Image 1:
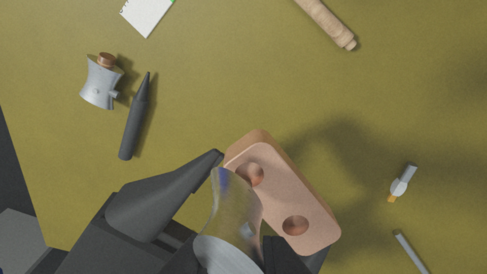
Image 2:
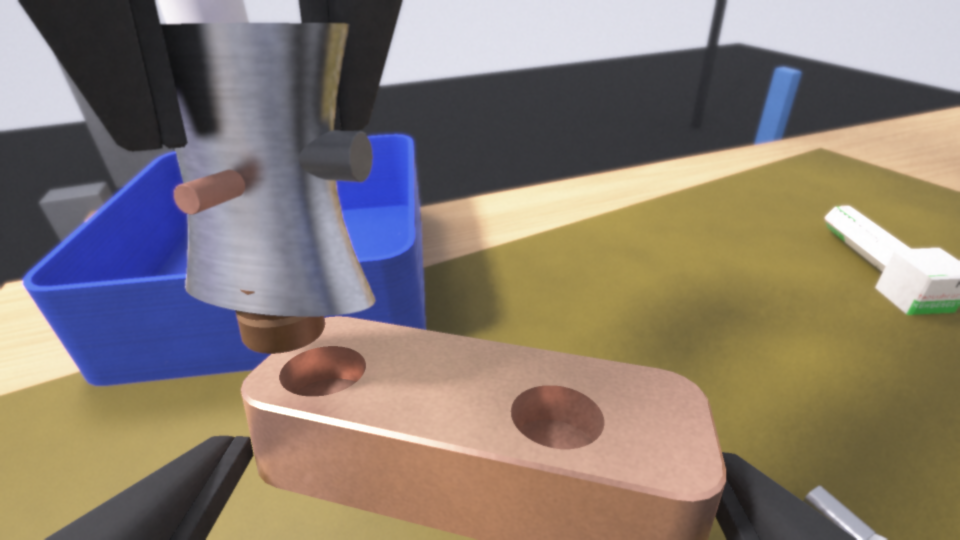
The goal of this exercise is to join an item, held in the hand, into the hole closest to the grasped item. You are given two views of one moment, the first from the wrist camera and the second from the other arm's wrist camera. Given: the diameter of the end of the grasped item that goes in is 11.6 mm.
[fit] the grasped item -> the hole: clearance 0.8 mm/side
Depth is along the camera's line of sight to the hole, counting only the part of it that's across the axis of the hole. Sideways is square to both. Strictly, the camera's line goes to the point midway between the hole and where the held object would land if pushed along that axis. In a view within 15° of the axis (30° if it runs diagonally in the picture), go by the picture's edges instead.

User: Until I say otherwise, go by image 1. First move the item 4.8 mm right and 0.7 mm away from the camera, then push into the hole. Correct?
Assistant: Yes. It's already straight, so go ahead.

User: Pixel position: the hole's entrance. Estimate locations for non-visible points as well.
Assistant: (249, 175)

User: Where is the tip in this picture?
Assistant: (238, 184)

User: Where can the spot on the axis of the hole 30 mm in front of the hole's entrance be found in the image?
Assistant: (251, 223)

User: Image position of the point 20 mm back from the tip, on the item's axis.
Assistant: (236, 217)

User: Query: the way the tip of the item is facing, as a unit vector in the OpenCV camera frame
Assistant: [0.01, -0.36, 0.93]

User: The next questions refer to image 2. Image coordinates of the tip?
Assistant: (285, 332)

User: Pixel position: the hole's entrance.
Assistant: (323, 369)

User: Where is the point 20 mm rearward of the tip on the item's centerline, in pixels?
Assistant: (261, 202)

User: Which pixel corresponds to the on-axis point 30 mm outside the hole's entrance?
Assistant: (301, 185)

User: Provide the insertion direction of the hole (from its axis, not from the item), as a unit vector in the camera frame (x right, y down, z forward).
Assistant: [-0.03, 0.91, 0.40]

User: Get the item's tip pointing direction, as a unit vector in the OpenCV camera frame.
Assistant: [0.00, 0.92, 0.40]

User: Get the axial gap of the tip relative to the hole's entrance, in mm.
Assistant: 8.2

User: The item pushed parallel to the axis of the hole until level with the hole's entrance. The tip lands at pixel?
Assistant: (292, 378)

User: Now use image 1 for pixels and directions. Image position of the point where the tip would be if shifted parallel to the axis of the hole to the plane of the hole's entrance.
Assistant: (238, 174)
